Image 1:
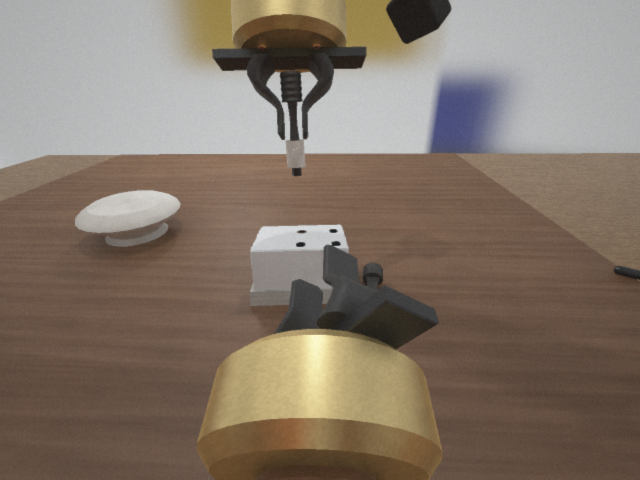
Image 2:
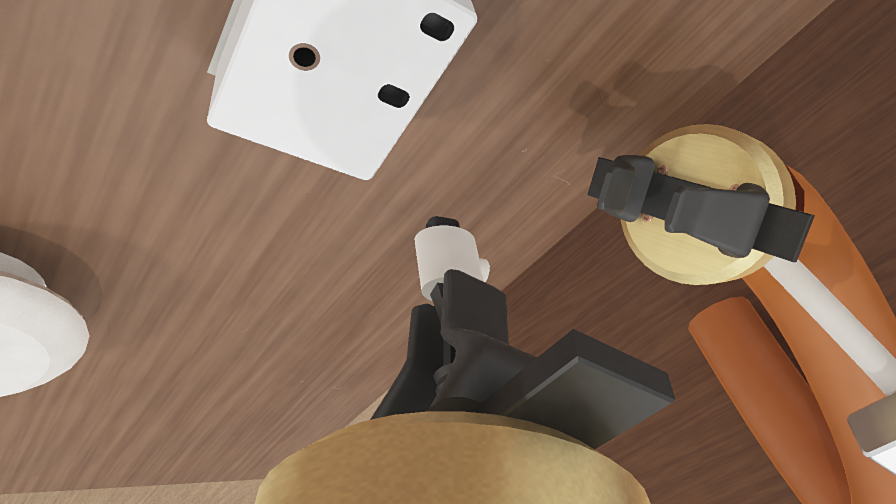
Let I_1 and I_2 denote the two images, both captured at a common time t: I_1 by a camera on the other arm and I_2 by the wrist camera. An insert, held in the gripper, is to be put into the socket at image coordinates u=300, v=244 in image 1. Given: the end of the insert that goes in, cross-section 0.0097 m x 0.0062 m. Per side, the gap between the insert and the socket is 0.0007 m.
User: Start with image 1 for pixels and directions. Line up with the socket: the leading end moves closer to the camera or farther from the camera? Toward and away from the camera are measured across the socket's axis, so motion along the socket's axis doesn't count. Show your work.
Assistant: Image 1: leading end at (297, 175), socket at (300, 244)
Image 2: leading end at (442, 224), socket at (393, 96)
Let g be the gap along the axis, d the offset away from image 1's camera, and s the offset to the right in image 1
s ≈ -0.5 mm
In image 1 it looks 49.8 mm out along the axis: 0.93 g + 0.36 d = 49.8
In image 2 it looks 8.3 mm across the axis (right is positive): -0.84 d + 0.55 s = 8.3
Solving: g = 57.5 mm, d = -10.2 mm
Answer: Farther

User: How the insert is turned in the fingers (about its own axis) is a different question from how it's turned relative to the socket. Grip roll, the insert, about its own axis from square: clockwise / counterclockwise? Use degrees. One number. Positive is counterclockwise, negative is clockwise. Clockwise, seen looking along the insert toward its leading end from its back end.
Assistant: 11

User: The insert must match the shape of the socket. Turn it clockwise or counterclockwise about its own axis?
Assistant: Clockwise

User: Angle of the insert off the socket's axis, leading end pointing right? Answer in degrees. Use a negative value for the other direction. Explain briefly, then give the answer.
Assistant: Leading end at (297, 175)
50 mm back along its center line: (292, 99)
If it were straight, that would be at (293, 99)
The difference has a component of 1.7 px left
At about 1.51 px/mm, that's 1.7 / 1.51 = 1.1 mm
Its back end leans asin(1.1 / 50) = 1° that way, so its leading end points right
Answer: 1

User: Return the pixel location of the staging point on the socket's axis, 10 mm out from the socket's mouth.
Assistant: (300, 232)

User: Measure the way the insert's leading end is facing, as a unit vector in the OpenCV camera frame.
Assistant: [0.04, 0.94, 0.35]

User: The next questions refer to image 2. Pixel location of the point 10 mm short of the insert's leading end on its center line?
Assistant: (447, 250)

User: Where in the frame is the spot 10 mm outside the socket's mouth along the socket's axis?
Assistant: (396, 113)

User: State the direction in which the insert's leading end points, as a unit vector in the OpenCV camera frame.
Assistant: [-0.14, -0.76, 0.63]

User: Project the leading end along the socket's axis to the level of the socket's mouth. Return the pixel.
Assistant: (419, 107)

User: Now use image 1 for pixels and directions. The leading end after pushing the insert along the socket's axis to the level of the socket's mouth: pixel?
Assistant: (300, 249)

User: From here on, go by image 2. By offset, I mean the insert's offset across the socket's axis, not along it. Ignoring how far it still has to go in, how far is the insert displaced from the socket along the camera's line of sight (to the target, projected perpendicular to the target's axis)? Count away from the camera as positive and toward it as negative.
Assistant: +6.3 mm
